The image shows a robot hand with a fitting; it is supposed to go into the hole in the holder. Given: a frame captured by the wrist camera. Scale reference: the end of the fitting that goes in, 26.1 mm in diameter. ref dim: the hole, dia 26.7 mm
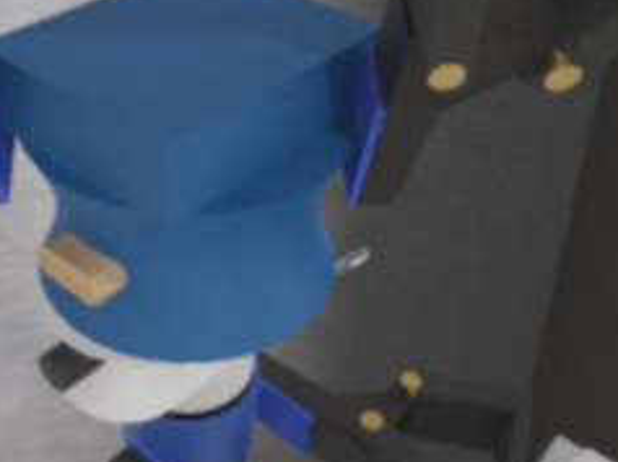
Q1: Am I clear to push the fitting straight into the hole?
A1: Yes. It's lined up and straight, so push it straight in.
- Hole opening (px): (188,368)
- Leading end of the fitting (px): (189,363)
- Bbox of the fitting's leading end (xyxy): [127, 320, 249, 411]
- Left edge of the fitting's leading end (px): (127,364)
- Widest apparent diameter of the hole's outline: 131 px
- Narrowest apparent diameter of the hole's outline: 98 px
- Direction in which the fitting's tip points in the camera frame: [-0.04, 0.74, 0.67]
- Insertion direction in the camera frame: [-0.04, 0.74, 0.67]
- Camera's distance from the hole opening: 16.8 cm
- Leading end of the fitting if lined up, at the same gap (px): (188,364)
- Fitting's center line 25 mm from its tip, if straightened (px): (189,272)
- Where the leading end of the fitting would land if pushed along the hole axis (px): (189,367)
